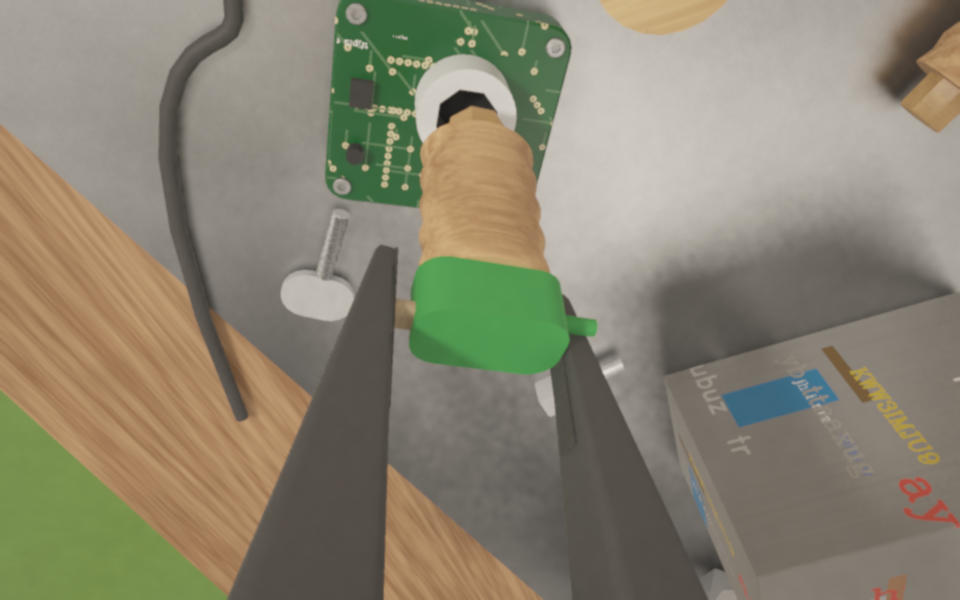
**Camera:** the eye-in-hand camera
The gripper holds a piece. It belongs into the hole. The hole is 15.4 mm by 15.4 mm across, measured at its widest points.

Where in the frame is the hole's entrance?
(466, 119)

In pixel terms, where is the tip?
(475, 131)

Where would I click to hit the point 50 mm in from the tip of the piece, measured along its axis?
(484, 265)

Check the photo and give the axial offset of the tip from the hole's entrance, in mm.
9.2 mm

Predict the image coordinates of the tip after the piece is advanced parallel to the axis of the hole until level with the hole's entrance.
(472, 117)

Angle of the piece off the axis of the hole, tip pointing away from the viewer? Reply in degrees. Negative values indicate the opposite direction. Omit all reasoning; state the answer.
-12

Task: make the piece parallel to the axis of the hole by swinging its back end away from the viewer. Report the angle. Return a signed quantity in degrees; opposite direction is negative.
-12

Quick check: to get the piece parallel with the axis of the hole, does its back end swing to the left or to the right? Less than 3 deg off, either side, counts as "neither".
Right

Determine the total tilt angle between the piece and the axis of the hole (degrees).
13 deg
